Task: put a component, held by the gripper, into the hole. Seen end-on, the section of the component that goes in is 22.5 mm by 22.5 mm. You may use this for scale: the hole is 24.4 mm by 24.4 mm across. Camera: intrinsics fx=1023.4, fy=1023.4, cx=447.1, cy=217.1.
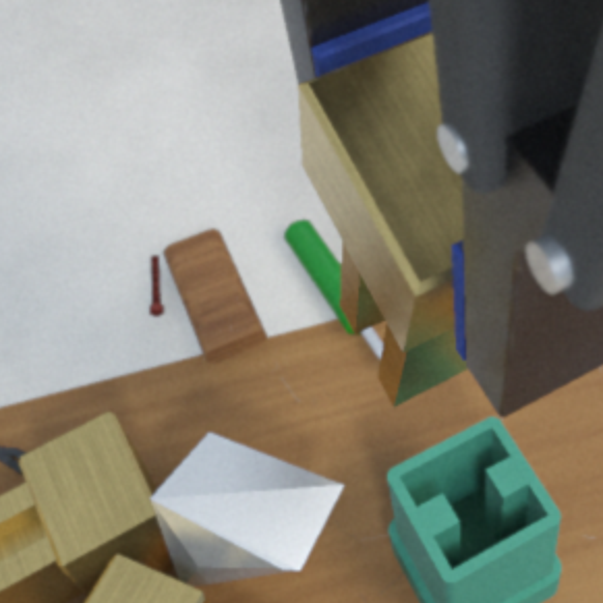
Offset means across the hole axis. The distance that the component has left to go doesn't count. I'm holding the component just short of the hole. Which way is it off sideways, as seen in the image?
Left.

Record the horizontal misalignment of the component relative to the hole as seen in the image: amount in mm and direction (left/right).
9.3 mm left

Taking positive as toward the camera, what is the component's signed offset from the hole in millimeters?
-14.4 mm

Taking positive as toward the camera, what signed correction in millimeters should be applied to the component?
+14.4 mm

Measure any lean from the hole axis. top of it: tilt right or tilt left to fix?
left

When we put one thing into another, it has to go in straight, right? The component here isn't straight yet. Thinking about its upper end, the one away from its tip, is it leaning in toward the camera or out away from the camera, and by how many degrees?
In toward the camera, 14 degrees.
